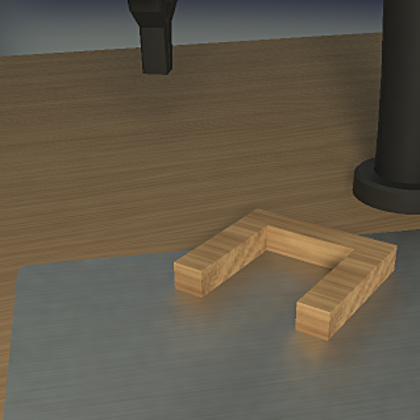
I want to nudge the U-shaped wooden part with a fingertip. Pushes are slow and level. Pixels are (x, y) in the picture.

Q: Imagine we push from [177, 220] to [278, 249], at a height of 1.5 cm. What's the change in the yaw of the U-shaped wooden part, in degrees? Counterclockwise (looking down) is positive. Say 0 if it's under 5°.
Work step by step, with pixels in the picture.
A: In the picture, it goes mostly right.
The center of mass is at [295, 260]. Projected to the push's height, it's at [295, 254].
The push's line passes through the center of mass.
Pushing right, through the center of mass, slides it with almost no turn.
Answer: 0
